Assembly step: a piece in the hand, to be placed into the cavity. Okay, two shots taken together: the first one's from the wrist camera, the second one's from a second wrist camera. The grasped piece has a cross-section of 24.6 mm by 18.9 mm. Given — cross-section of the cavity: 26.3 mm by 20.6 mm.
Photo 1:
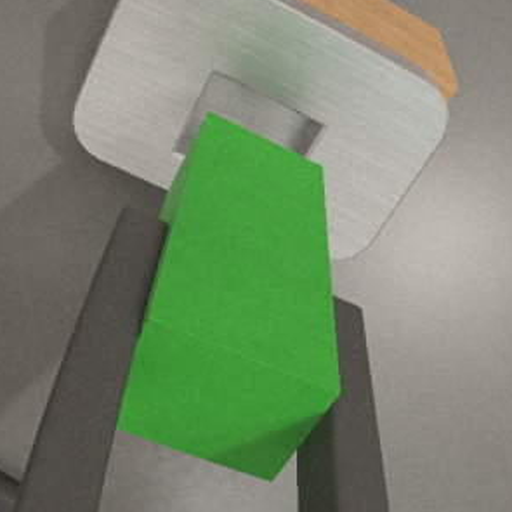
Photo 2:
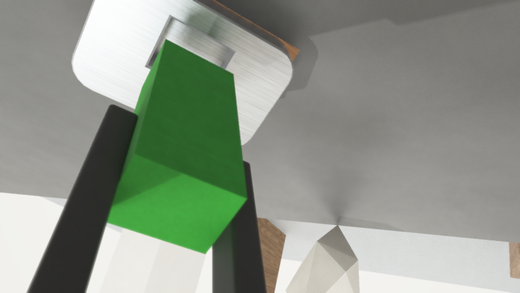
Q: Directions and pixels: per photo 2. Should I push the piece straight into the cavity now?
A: Yes. It's lined up and straight, so slide it straight in.
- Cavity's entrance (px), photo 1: (247, 139)
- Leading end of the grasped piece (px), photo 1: (244, 178)
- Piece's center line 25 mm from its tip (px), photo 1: (234, 245)
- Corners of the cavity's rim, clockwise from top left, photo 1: (214, 73), (323, 127), (279, 201), (174, 152)
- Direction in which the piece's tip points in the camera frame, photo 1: [-0.10, -0.56, 0.82]
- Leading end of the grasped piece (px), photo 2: (187, 80)
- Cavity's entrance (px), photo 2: (191, 59)
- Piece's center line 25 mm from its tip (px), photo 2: (183, 117)
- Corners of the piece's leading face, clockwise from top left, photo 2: (165, 38), (233, 73), (207, 116), (142, 86)
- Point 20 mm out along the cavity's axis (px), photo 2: (189, 82)
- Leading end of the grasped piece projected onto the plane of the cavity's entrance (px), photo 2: (190, 59)
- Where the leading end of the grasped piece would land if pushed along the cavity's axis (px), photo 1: (249, 140)
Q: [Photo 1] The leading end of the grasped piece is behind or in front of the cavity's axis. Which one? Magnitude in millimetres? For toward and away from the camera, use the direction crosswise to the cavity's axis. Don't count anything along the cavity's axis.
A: 0.0 mm
